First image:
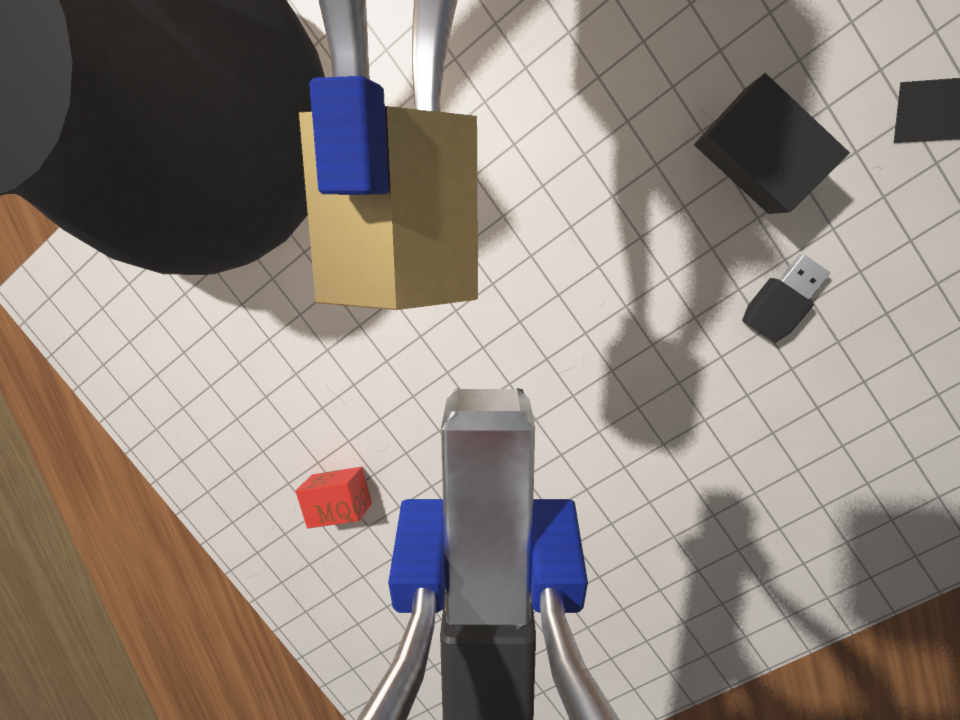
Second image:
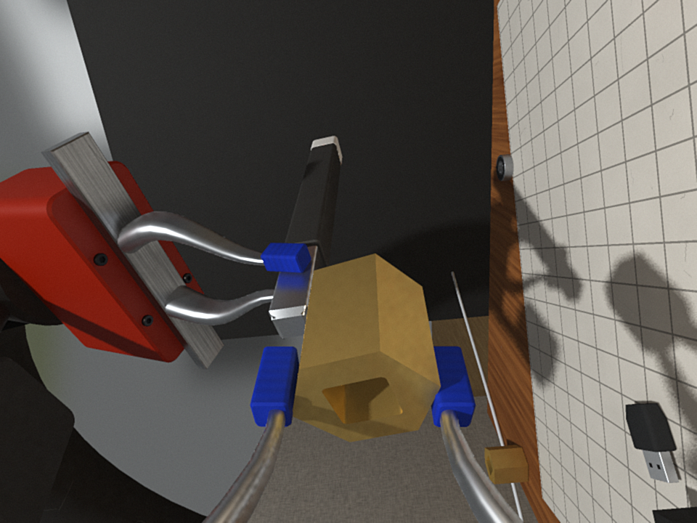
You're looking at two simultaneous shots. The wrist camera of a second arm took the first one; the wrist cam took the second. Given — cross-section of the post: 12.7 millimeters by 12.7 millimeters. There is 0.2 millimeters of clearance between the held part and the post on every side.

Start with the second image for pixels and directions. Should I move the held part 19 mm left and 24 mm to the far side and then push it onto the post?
No. Roll the held part 7° clockwise, as seen from its rear end. Then make that move, and push it straight on.
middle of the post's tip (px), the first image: (488, 399)
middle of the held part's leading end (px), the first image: (399, 294)
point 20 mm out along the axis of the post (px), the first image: (488, 258)
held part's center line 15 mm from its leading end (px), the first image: (396, 209)
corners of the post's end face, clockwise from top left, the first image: (453, 387), (522, 387), (527, 413), (448, 413)
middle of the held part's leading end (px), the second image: (362, 300)
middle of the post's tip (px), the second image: (292, 327)
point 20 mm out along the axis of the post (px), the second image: (281, 381)
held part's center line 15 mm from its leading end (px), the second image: (362, 346)
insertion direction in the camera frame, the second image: [0.02, -0.61, 0.80]
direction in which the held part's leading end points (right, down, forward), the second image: [0.01, -0.60, 0.80]
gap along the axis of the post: 11 mm
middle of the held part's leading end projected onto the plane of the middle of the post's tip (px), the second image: (362, 274)
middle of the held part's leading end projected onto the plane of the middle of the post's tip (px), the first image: (402, 349)

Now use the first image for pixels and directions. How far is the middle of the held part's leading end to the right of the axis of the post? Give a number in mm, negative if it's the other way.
-14

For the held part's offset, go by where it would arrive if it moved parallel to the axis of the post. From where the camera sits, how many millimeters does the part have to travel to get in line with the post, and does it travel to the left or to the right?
14 mm, to the right

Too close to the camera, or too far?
Too far.

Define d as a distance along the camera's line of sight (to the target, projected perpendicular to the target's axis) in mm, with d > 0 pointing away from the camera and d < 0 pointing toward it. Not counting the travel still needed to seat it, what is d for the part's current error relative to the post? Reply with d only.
27
